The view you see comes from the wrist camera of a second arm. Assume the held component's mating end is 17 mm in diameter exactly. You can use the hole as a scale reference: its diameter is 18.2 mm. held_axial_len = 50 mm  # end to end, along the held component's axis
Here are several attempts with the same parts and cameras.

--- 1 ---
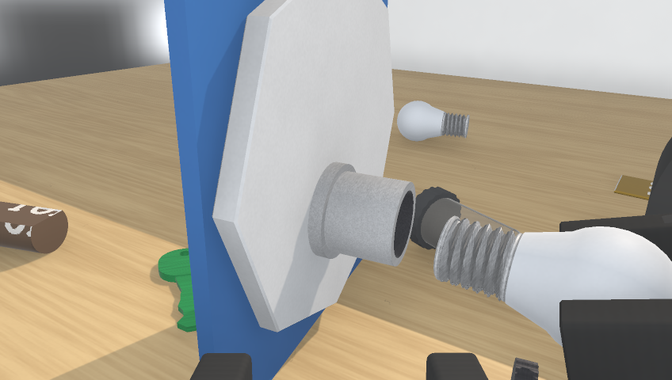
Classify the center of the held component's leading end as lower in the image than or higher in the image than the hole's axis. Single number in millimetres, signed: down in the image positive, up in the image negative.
3.6
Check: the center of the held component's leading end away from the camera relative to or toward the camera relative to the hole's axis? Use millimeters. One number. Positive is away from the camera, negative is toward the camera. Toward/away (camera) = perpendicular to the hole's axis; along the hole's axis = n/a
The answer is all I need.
-4.2
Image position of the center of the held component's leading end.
[445, 247]

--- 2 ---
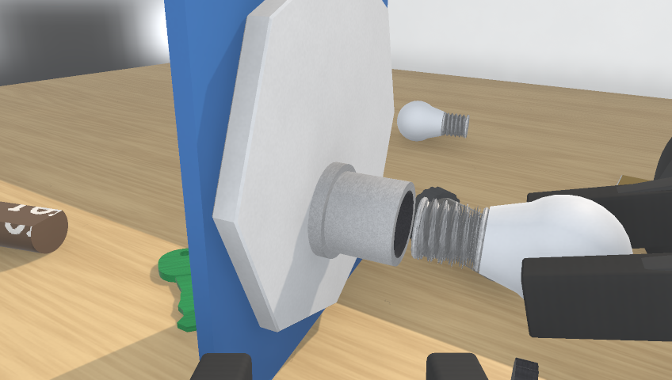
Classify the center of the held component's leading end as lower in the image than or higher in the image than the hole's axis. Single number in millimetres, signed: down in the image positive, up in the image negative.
0.1
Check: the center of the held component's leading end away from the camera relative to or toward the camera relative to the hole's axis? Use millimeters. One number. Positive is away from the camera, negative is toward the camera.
0.4
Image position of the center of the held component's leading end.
[417, 227]

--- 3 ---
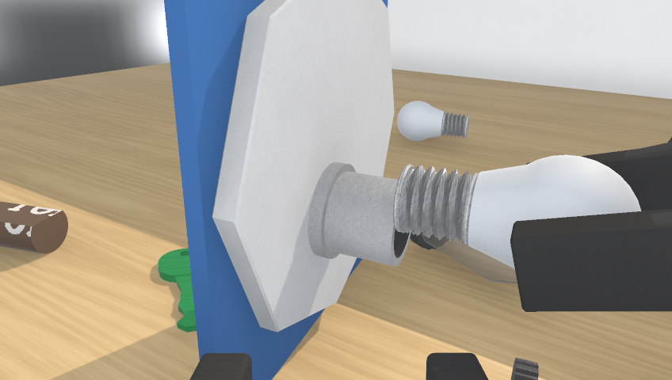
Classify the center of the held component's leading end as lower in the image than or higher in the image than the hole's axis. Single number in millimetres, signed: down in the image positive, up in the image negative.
-6.4
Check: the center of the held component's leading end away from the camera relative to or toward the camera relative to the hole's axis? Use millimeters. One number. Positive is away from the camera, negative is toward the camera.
-12.8
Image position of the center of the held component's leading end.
[402, 197]
